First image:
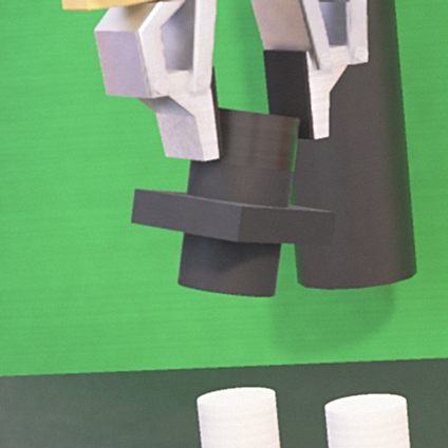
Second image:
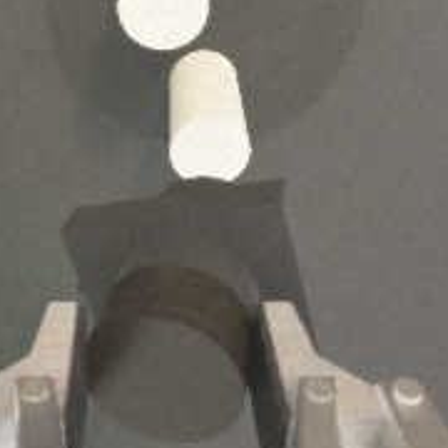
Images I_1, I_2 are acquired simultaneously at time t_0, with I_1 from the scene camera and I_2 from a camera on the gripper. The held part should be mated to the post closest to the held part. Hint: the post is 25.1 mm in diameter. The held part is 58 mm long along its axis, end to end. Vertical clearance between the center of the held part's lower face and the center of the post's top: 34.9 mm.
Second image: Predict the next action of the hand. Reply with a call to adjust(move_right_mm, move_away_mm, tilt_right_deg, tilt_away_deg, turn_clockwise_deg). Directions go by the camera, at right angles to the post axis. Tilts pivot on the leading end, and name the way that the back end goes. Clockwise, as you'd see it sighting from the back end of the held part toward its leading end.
adjust(2.0, -1.9, 12, 6, 0)
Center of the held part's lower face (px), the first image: x=226, y=289
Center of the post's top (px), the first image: x=236, y=396
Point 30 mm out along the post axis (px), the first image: x=227, y=306
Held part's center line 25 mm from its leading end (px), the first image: x=235, y=213
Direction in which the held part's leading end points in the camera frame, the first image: [-0.13, 0.99, 0.09]
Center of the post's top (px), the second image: x=209, y=152
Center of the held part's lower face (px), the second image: x=208, y=226
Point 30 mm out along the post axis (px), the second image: x=214, y=209
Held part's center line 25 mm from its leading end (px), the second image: x=191, y=282
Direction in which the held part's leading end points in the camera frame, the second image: [0.25, -0.44, 0.86]
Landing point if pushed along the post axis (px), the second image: x=203, y=158
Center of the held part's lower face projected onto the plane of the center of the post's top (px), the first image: x=236, y=394
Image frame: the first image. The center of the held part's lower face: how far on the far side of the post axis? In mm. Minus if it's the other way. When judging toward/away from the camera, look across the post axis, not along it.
+2.7
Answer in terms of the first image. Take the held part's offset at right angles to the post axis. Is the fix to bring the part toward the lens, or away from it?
Toward the lens, 2.7 mm.
